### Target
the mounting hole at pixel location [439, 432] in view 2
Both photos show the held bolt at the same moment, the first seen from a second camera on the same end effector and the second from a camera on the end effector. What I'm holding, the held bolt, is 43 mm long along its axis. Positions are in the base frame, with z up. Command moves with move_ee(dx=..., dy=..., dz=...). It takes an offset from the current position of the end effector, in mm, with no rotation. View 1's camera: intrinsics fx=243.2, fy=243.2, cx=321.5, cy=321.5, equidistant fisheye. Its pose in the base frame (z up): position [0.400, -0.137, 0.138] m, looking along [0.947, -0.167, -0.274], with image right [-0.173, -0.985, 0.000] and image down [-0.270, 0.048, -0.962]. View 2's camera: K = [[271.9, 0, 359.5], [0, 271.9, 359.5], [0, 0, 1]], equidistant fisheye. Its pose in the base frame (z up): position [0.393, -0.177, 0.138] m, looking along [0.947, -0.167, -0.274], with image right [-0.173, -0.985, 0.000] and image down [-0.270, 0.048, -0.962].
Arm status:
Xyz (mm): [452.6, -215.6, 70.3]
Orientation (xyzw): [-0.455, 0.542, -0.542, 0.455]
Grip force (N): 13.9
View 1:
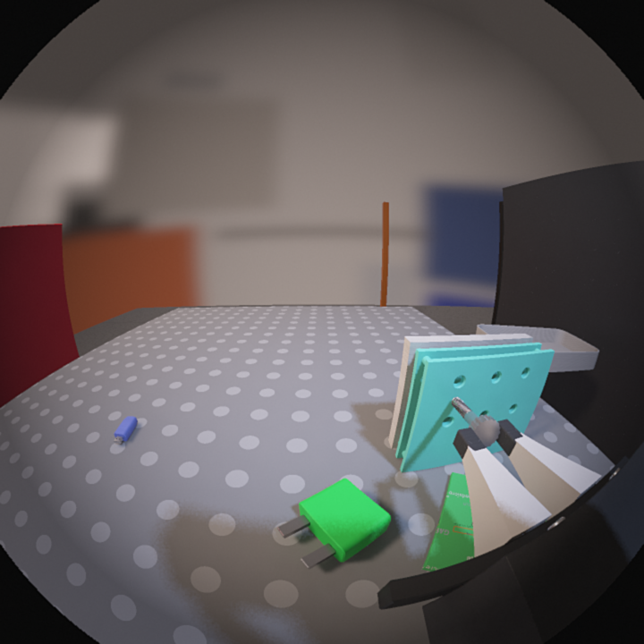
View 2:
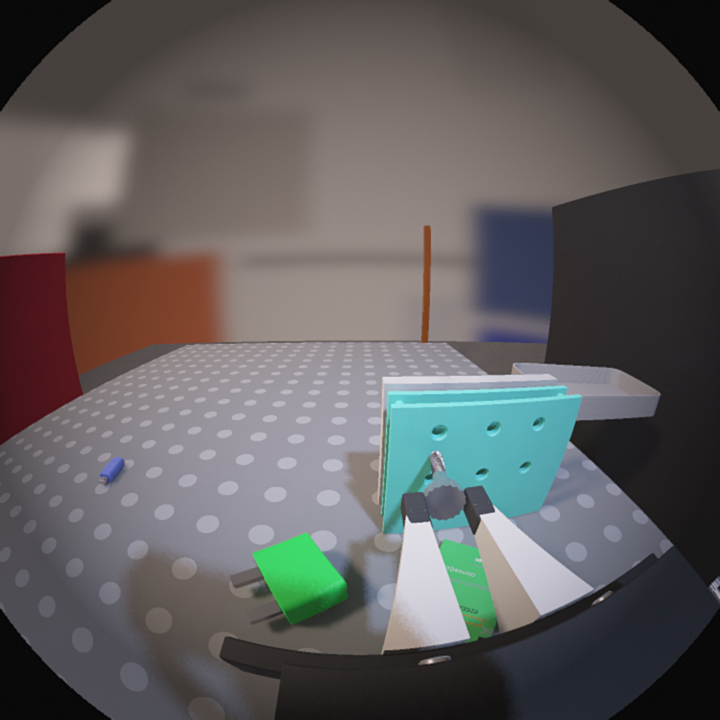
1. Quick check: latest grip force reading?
13.9 N
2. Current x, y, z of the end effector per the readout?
[452.6, -215.6, 70.3]
